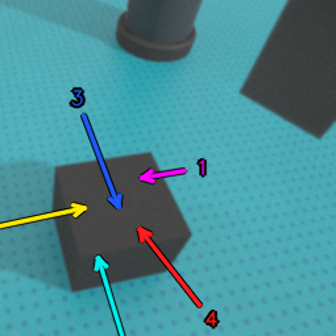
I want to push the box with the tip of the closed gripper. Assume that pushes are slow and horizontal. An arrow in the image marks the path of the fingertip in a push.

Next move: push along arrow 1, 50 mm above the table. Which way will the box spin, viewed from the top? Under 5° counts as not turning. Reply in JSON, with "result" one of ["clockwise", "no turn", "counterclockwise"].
{"result": "counterclockwise"}
